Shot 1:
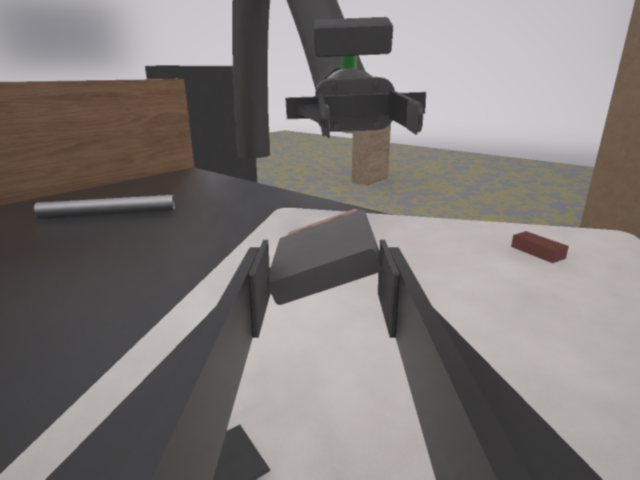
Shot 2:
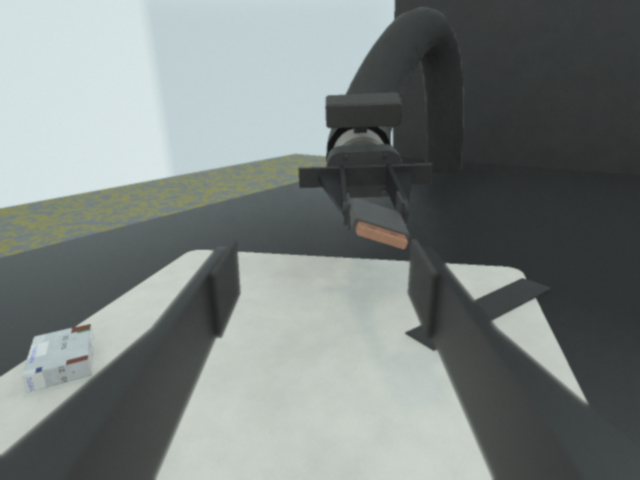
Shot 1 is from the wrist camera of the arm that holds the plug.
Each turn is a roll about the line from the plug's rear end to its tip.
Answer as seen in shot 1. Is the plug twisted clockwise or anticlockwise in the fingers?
anticlockwise

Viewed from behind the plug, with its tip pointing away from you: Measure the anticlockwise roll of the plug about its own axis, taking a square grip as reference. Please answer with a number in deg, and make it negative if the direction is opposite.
+20

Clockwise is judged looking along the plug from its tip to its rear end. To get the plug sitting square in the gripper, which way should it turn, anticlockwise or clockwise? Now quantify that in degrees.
anticlockwise, 20°

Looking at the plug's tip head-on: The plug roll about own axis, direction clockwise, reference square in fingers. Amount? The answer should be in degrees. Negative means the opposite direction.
+20
